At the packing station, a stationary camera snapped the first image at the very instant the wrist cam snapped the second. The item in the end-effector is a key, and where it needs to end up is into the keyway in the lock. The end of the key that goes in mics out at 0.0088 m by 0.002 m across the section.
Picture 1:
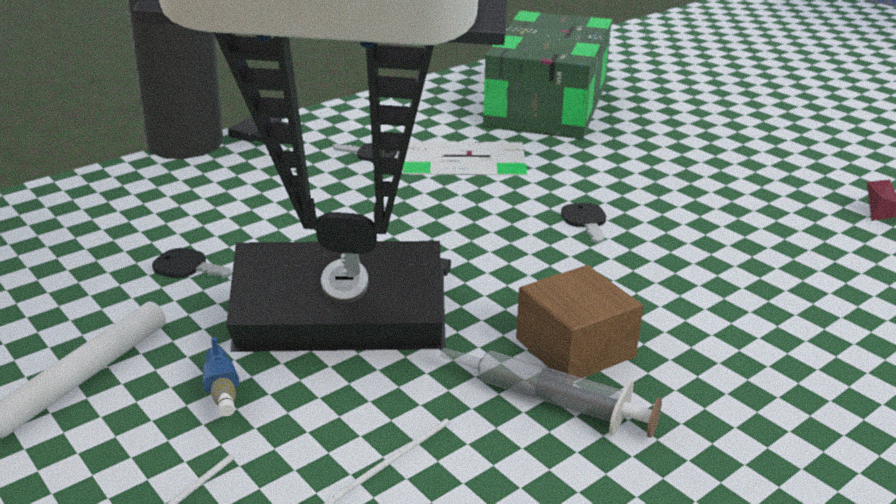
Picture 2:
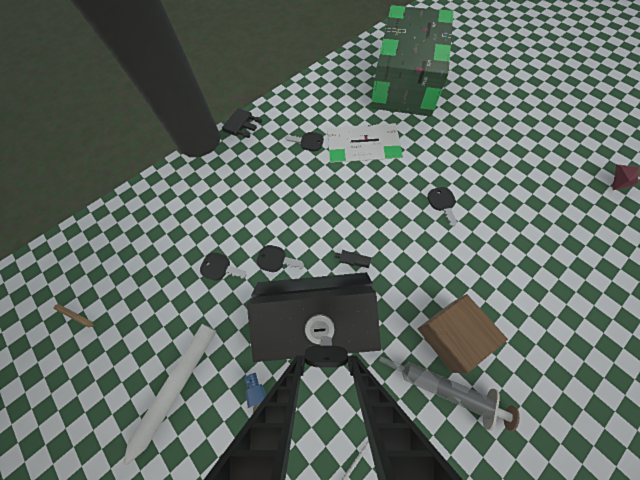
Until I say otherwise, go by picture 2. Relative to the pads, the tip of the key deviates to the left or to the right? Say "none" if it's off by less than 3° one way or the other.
none
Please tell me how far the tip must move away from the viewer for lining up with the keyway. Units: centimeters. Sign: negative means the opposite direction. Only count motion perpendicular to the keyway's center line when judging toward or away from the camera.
-0.3
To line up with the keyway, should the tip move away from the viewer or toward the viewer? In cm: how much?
toward, 0.3 cm
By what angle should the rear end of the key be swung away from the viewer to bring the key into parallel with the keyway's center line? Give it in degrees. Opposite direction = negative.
3
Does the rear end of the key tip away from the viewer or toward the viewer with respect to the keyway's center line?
toward
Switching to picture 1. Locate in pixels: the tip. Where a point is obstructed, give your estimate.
(351, 275)
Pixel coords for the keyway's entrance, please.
(344, 278)
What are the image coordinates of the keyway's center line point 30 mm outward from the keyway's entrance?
(339, 244)
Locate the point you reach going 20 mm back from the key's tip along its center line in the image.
(348, 251)
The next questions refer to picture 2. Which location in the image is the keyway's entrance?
(319, 330)
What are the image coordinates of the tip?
(325, 337)
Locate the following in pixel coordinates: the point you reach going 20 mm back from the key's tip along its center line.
(325, 347)
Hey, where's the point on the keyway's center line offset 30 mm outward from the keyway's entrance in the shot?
(319, 346)
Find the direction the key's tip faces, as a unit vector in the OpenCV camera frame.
[0.00, 0.00, 1.00]
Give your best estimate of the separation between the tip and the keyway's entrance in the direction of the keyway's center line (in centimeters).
0.8 cm
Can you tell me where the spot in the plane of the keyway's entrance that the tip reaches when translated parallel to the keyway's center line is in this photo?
(324, 333)
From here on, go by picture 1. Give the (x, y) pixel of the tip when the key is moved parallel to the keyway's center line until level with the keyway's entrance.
(352, 283)
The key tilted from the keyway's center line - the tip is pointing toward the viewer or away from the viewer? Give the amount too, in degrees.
toward, 3°
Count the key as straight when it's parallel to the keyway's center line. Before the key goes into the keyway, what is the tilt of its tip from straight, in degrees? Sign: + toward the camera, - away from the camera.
+3°
